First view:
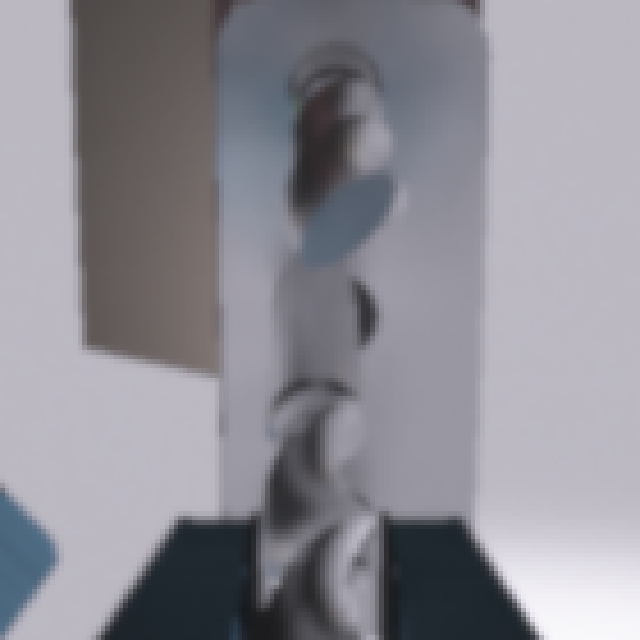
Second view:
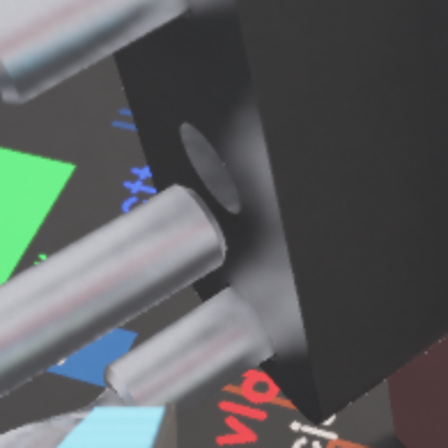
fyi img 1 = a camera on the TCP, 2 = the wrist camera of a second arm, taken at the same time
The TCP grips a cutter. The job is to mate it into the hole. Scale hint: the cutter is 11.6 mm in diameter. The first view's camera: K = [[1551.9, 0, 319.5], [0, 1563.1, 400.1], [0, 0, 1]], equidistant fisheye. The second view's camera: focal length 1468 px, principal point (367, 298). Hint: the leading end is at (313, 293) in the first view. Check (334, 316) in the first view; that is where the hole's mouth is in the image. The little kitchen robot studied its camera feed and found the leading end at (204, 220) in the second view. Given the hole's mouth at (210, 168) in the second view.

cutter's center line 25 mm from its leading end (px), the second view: (30, 323)
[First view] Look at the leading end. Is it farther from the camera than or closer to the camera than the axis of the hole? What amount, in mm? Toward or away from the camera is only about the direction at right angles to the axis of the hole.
closer, 4.5 mm
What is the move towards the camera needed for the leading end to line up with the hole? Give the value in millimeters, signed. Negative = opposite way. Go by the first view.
-4.5
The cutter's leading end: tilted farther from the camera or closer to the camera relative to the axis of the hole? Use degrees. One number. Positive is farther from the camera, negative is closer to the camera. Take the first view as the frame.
-2.1
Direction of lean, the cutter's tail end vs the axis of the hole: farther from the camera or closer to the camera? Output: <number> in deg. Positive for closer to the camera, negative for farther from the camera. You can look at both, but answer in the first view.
-2.1
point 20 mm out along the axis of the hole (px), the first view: (336, 359)
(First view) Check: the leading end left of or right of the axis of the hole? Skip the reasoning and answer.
left
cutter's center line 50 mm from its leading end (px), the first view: (315, 432)
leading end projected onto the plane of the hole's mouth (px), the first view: (313, 286)
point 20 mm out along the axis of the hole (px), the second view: (72, 252)
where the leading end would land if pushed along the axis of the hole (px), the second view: (229, 205)
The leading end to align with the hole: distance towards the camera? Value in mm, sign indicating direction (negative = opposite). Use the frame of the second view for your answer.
1.6
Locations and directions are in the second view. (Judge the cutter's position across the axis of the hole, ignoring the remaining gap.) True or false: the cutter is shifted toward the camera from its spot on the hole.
False
